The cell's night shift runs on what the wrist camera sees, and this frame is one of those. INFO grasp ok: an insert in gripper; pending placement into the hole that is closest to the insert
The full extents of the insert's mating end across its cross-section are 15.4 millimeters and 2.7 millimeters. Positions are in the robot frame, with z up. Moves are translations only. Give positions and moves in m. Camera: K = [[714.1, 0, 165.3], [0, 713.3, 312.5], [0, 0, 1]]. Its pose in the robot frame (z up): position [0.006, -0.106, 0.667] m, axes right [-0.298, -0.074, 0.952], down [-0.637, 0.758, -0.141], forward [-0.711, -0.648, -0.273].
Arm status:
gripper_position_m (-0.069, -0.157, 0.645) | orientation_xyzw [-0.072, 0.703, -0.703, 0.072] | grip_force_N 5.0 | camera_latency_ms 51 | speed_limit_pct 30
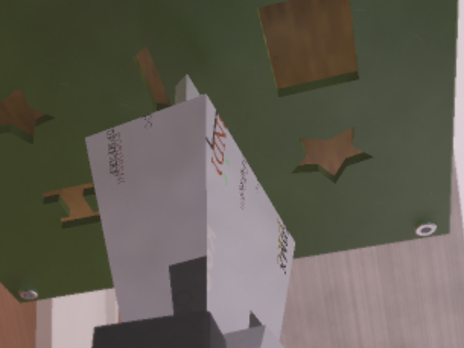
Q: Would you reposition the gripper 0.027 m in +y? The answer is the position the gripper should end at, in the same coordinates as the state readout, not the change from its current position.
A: (-0.069, -0.130, 0.645)
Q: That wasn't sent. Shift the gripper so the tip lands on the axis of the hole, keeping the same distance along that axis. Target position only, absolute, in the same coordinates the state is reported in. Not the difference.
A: (-0.069, -0.157, 0.637)
